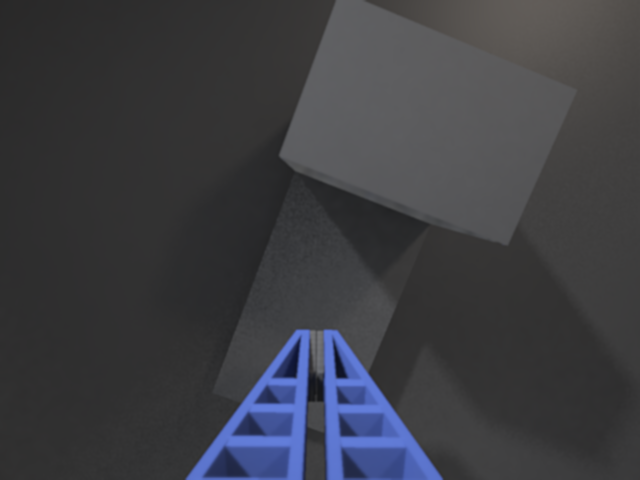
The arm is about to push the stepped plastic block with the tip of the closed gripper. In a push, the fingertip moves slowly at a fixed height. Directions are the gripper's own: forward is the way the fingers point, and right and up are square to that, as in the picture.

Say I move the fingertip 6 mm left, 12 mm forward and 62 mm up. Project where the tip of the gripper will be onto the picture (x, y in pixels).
(296, 105)

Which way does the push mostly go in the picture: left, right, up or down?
up

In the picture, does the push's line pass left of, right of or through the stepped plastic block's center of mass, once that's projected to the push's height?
Left of it

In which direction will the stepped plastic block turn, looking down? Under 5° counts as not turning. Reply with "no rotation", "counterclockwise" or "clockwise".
clockwise

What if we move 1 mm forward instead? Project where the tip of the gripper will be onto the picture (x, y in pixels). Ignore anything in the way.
(316, 342)

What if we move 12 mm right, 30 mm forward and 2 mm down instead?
(353, 300)

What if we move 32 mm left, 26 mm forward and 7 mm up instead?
(220, 279)
